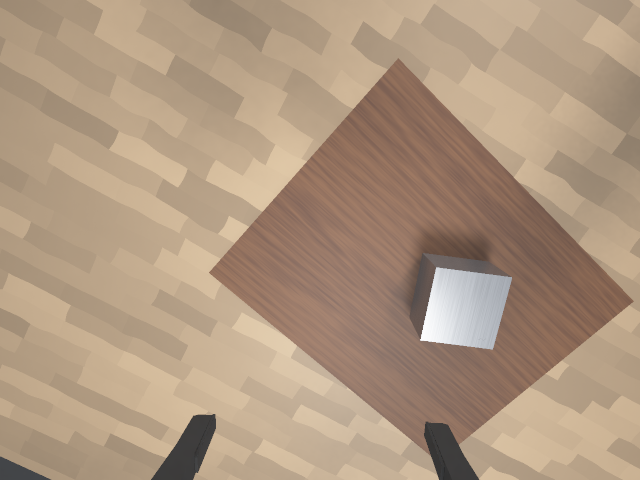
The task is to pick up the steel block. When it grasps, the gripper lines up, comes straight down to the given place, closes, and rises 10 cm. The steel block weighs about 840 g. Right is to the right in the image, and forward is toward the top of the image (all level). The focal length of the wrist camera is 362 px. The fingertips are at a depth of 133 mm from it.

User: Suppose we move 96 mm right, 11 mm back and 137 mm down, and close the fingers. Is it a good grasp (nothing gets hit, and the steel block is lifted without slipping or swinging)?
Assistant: Yes.

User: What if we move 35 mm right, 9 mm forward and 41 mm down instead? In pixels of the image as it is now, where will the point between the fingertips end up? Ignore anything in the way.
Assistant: [396, 346]

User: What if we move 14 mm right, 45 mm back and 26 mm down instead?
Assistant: [351, 466]

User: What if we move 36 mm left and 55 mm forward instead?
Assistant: [213, 283]
